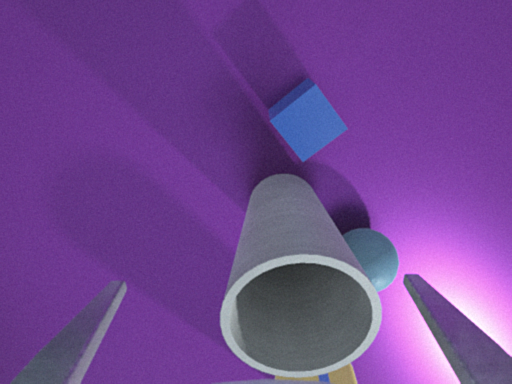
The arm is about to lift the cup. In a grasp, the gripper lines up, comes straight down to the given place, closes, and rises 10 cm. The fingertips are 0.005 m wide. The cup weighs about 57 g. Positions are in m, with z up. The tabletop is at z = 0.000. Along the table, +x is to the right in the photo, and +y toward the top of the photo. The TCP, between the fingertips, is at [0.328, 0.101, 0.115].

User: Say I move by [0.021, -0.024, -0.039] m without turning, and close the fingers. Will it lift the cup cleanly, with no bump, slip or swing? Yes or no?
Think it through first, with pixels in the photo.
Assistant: Open fingertips: [207, 271] and [406, 266]
Their height above the table: 0.076 m
Way in: clear.
The fingers overlap it by 0.027 m from their tips.
Width at the pads: 0.061 m
Once gripped, the pads press on it about 10° from head-on.
Weight: about 57 g
Center of mass: [289, 247], 0.005 m horizontally from the middle of where it's gripped
The pads can hold that.
Answer: Yes

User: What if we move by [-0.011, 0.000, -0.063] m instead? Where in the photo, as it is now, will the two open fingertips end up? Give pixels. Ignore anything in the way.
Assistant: [147, 202] and [331, 197]

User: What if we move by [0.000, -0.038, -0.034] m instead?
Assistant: [163, 303] and [360, 298]

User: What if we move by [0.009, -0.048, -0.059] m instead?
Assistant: [192, 284] and [361, 280]
